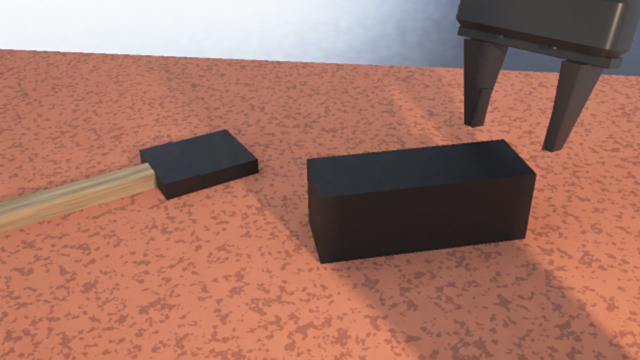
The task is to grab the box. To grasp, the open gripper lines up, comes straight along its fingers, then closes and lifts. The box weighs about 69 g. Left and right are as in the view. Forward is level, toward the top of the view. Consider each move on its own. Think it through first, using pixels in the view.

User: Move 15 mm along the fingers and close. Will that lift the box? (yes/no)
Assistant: Open fingertips: (473, 148) and (539, 171)
Their height above the table: 34 mm
Way in: clear.
The fingers overlap it by 13 mm from their tips.
They meet a corner or a slope.
That's too steep for friction to hold.
Answer: no

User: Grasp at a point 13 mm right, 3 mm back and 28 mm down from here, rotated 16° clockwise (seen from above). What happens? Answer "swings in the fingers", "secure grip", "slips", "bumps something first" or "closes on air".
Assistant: Open fingertips: (499, 163) and (554, 193)
Their height above the table: 20 mm
Way in: clear.
Between the pads: nothing. They close 6 mm to the side of it.
Answer: closes on air

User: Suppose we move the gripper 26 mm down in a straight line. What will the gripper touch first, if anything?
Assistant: Path of the gripper's tip: (510, 137) to (505, 172)
Height above the table: 48 mm to 23 mm
Nothing is in the way.
Answer: Nothing

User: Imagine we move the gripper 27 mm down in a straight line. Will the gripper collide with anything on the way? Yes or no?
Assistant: Path of the gripper's tip: (510, 137) to (505, 173)
Height above the table: 48 mm to 22 mm
Nothing is in the way.
Answer: No
